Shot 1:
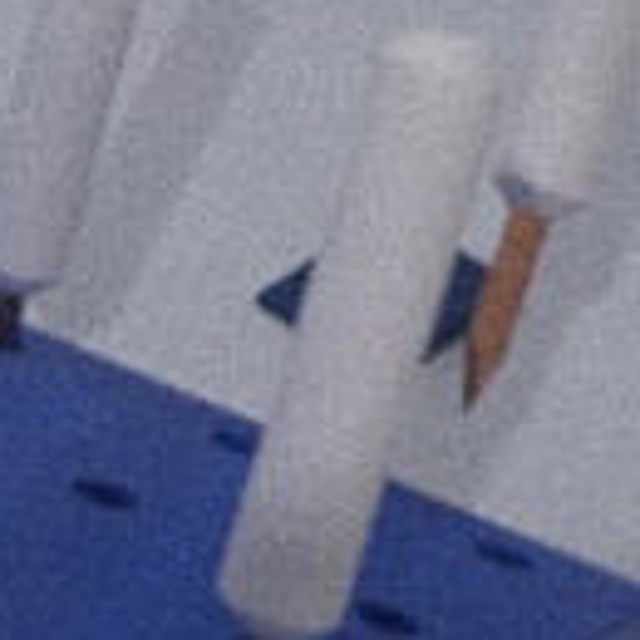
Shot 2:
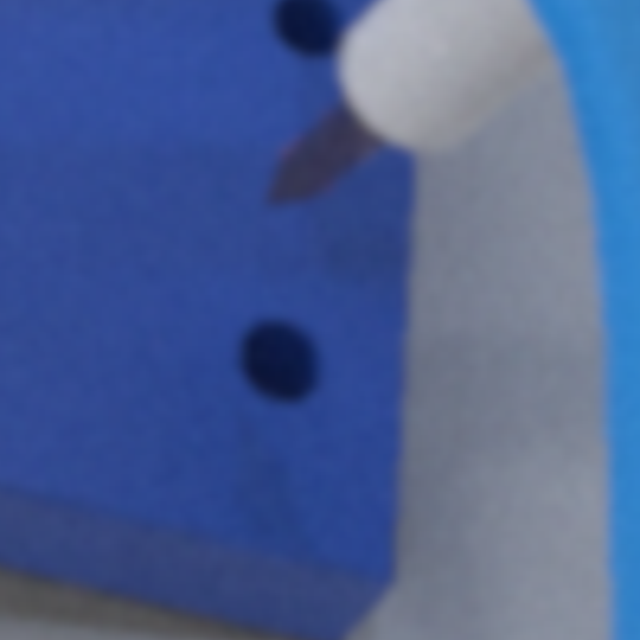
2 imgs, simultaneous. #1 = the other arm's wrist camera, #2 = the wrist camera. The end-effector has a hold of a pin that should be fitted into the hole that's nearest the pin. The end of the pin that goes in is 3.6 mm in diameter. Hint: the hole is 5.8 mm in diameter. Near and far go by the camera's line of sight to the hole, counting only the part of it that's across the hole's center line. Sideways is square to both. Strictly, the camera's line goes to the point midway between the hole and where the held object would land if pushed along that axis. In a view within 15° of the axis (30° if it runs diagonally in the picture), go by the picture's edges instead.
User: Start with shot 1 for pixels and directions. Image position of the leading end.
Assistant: [464, 412]
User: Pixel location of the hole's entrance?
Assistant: [502, 556]
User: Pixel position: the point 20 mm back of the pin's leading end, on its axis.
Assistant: [540, 185]
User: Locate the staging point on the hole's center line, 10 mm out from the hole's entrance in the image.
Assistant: [538, 448]
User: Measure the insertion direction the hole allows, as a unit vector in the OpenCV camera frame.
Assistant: [-0.29, 0.92, 0.27]
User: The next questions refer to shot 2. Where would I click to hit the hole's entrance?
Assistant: [280, 360]
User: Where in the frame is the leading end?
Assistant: [268, 202]
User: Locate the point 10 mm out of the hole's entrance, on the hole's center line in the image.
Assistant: [310, 311]
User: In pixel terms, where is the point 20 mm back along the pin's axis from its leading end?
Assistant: [412, 78]
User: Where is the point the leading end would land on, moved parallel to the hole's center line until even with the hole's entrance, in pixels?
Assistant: [237, 263]
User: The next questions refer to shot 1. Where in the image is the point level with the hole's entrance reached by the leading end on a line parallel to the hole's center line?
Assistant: [424, 536]
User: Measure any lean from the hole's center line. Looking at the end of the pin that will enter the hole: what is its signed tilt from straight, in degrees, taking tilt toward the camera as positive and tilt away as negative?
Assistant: 14°
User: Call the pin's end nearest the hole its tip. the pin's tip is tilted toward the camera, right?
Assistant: yes
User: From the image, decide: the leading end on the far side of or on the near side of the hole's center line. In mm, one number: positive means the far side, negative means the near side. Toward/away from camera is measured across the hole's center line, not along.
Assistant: -2
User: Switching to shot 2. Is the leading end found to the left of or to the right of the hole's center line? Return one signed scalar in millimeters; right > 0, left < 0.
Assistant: -5
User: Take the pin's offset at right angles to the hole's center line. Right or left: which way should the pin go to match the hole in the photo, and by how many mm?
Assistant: Right, 5 mm
